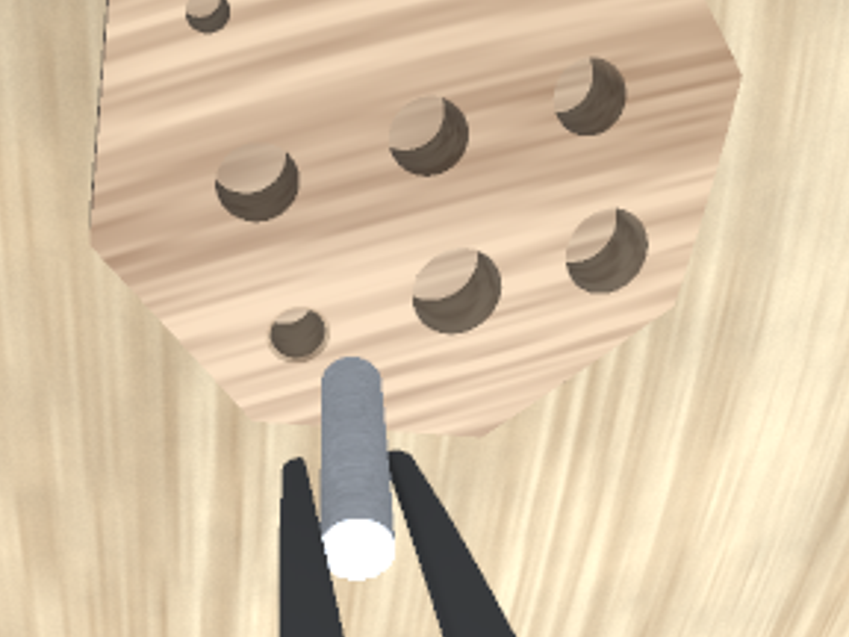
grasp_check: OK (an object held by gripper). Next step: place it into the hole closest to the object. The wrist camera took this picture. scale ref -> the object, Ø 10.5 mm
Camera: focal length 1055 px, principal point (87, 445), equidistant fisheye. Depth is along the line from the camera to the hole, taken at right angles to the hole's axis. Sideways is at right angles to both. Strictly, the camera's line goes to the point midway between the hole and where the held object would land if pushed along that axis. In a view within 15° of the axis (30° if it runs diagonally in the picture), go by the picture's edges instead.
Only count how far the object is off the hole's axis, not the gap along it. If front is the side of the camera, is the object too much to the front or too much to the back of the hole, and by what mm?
Too much to the front, 10.3 mm.
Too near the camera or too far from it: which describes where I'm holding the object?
Too near the camera.
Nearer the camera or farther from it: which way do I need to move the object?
Farther from it.
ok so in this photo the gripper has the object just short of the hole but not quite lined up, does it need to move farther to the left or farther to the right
farther to the left
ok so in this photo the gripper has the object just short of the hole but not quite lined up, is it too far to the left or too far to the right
too far to the right
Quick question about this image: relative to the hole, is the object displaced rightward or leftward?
It's displaced rightward.
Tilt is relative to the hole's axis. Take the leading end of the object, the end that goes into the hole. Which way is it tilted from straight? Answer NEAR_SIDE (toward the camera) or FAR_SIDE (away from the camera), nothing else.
FAR_SIDE
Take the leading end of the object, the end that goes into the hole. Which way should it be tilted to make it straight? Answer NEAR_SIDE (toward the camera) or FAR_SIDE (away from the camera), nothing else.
NEAR_SIDE
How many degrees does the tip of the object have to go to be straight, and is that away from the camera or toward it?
5°, toward the camera
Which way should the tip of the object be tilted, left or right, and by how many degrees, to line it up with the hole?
Left, 9 degrees
